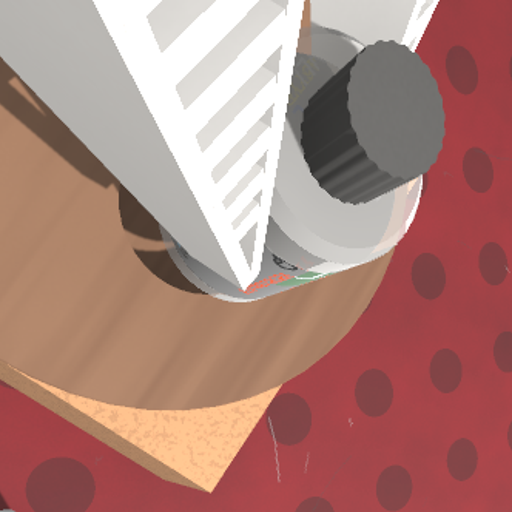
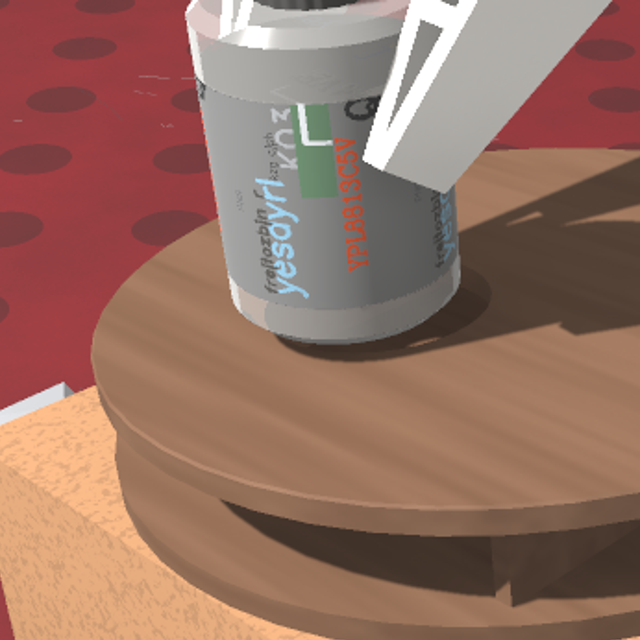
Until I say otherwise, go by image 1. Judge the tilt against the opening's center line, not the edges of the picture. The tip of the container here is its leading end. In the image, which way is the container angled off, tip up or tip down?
Tip down
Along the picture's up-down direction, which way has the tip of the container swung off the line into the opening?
Downward
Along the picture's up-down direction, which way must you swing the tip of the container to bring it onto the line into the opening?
Upward
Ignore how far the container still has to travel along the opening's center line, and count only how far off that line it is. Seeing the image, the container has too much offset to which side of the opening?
The right
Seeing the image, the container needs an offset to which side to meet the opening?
The left
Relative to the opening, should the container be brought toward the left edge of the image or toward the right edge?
It should be brought toward the left edge.
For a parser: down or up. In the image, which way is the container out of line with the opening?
down
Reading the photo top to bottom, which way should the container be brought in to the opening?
Toward the top
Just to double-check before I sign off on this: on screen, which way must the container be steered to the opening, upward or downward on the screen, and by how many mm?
Upward, 2.9 mm
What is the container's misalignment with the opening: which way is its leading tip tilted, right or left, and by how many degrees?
Left, 4 degrees
